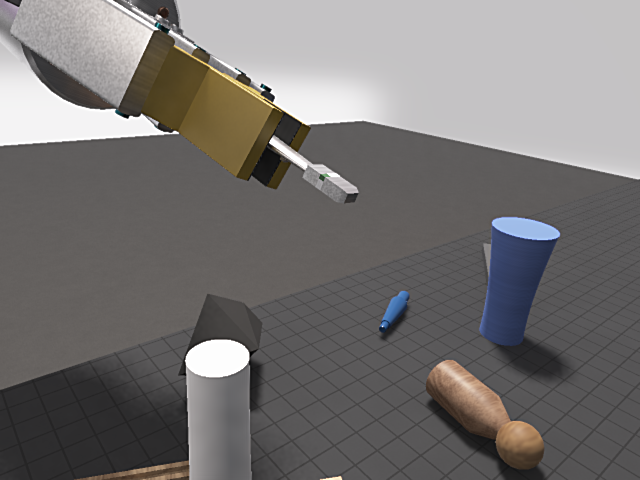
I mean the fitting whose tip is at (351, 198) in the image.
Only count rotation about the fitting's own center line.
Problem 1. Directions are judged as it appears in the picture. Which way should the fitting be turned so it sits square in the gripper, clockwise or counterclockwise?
Clockwise
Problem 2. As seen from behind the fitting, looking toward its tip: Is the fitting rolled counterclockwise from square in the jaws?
No
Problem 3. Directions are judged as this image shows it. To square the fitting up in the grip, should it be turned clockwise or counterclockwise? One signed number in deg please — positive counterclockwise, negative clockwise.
-15
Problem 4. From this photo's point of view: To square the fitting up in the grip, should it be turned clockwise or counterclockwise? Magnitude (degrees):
Clockwise, 15°
